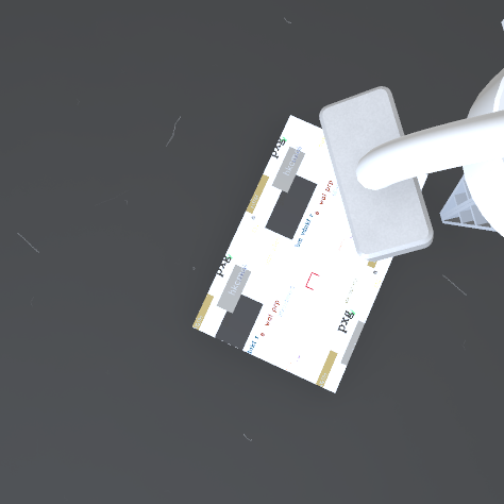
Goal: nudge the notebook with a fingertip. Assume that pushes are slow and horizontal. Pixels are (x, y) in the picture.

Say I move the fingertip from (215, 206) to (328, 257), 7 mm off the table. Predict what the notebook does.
It slides along with almost no turn.
